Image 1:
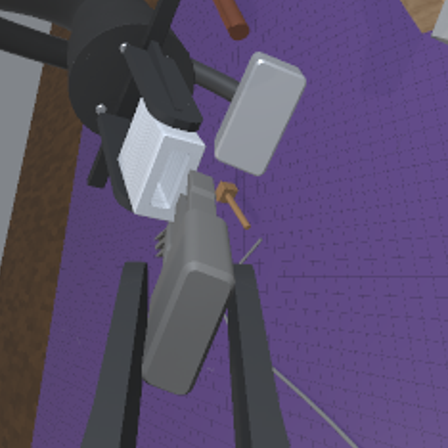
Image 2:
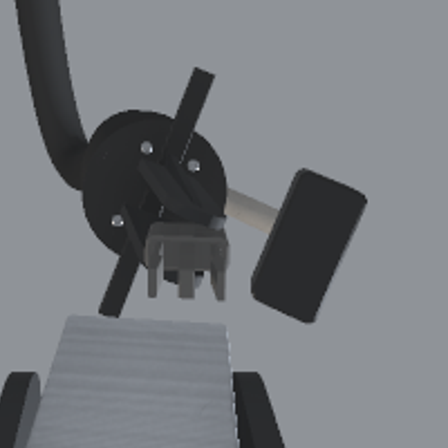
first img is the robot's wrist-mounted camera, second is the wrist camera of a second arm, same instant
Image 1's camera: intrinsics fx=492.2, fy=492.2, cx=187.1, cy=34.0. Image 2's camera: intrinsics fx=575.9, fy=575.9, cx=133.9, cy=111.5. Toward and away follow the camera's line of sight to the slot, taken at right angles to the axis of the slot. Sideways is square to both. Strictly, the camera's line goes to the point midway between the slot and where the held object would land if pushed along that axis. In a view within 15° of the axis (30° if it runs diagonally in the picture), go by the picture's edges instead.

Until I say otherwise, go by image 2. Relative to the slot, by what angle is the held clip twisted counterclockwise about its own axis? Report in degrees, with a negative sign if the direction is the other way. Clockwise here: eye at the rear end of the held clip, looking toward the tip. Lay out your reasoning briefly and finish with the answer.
Across its tip, its midline runs from [147, 283] to [225, 286]
Matched to the slot, that would run from [147, 282] to [225, 287]
So it's rolled about 1° clockwise
=> -1

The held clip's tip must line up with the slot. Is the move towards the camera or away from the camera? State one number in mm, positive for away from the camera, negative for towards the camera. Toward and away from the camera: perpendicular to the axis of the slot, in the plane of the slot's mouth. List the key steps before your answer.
Image 2: tip at [186, 285], slot at [145, 354]
Image 1: tip at [189, 203], slot at [170, 179]
Let g be the gap along the axis, d the offset away from image 2's camera, and s the offset to the right in image 2
s ≈ 7.6 mm
In image 2 it looks 16.1 mm out along the axis: 0.65 g - 0.76 d + 0.04 s = 16.1
In image 1 it looks 1.9 mm across the axis (right is positive): -0.73 d + 0.68 s = 1.9
Solving: g = 29.5 mm, d = 4.5 mm
=> -4.5

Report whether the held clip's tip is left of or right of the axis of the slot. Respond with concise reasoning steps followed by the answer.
Tip at [186, 285], slot at [145, 354]
Gap along the axis ≈ 29.5 mm
Pushed straight in, it lands at [185, 377]
Its miss has a component of 40.8 px right
Scale that way ≈ 5.36 px/mm
Offset = 40.8 / 5.36 = 7.6 mm
=> right

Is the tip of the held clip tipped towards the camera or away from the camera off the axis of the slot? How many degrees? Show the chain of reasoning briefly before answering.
Tip at [186, 285]
50 mm back along its center line: [187, 238]
If it were straight, that would be at [187, 192]
The difference has a component of 41.9 px away from the camera
At about 2.8 px/mm, that's 41.9 / 2.8 = 15.0 mm
Its rear end leans asin(15.0 / 50) = 17° that way, so its tip points towards the camera
=> towards, 17°

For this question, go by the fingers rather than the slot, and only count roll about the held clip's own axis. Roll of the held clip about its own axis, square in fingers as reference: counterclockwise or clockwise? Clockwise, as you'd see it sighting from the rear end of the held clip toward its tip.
clockwise
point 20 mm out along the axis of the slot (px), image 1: [186, 212]
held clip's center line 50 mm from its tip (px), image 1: [187, 329]
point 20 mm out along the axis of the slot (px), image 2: [152, 290]
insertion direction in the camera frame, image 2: [-0.09, 0.30, -0.95]
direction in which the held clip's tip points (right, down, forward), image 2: [-0.09, 0.00, -1.00]
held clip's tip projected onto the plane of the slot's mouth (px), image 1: [165, 156]

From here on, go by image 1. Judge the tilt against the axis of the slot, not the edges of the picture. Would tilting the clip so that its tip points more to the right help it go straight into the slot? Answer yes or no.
no
